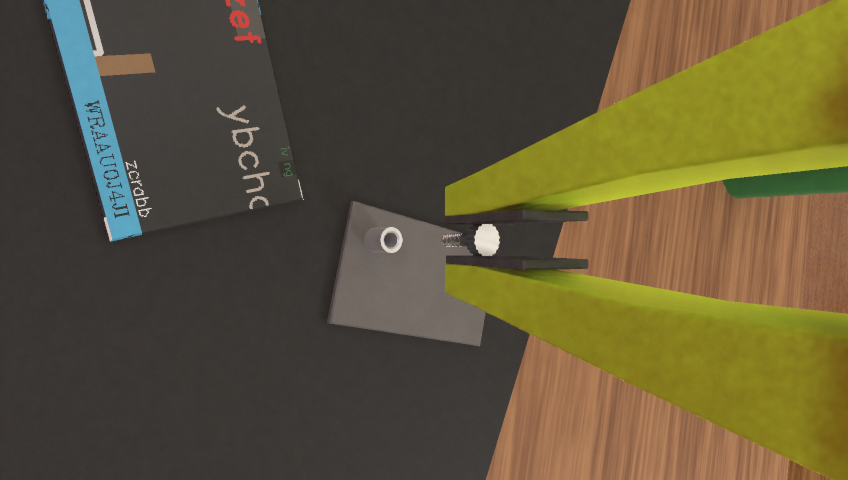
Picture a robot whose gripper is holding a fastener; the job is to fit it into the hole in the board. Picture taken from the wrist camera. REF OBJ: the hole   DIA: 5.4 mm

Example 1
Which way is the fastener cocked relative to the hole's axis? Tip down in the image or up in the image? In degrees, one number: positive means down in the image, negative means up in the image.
0
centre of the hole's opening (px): (391, 240)
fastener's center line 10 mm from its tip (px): (467, 239)
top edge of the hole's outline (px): (391, 232)
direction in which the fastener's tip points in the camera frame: [-0.58, 0.00, 0.81]
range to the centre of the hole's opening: 20.3 cm
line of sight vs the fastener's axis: 38°
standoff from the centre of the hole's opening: 31 mm
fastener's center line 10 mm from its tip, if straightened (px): (467, 239)
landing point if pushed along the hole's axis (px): (392, 240)
